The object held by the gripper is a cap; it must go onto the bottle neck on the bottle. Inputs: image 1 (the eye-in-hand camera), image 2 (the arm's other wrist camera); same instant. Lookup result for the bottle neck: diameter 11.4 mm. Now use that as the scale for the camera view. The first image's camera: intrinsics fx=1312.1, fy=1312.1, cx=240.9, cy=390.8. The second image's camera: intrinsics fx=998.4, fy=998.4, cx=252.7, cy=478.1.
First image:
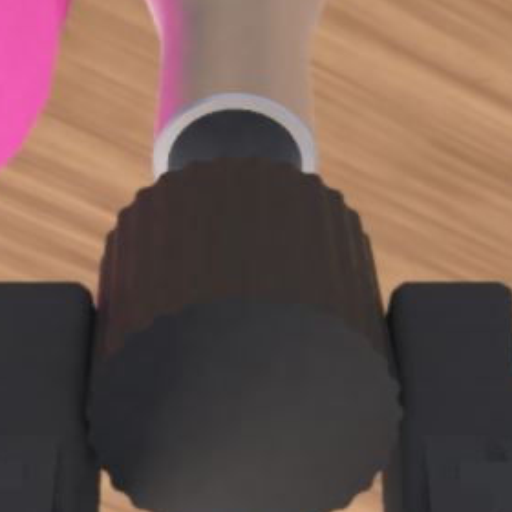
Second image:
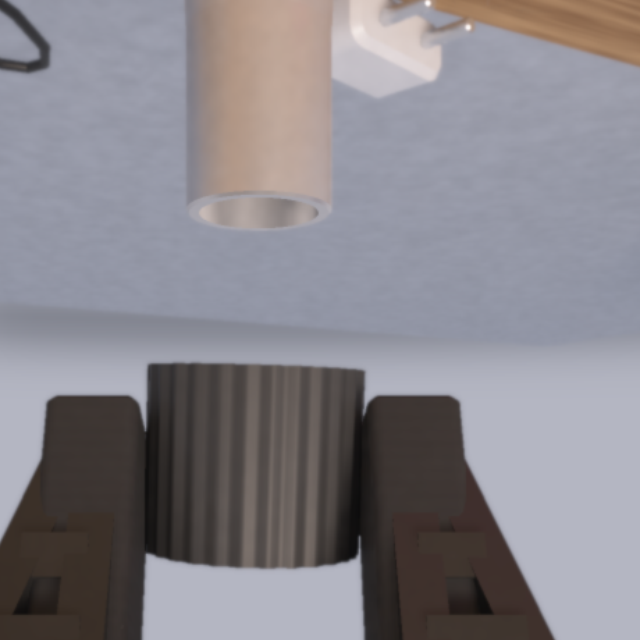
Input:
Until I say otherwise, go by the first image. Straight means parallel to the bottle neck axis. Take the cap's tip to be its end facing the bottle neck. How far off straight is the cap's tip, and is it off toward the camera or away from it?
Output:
4°, away from the camera

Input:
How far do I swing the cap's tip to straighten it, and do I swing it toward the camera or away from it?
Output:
4°, toward the camera
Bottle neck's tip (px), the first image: (235, 168)
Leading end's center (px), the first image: (237, 275)
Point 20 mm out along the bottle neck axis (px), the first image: (233, 360)
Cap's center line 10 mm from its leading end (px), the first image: (242, 374)
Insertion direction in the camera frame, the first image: [0.00, -0.68, 0.73]
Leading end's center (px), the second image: (256, 367)
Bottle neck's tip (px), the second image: (258, 213)
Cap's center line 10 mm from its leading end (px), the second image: (252, 494)
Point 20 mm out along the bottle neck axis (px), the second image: (258, 469)
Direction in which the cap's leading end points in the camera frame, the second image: [0.03, -1.00, -0.08]
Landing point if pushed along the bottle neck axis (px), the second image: (256, 213)
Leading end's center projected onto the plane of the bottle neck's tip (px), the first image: (237, 168)
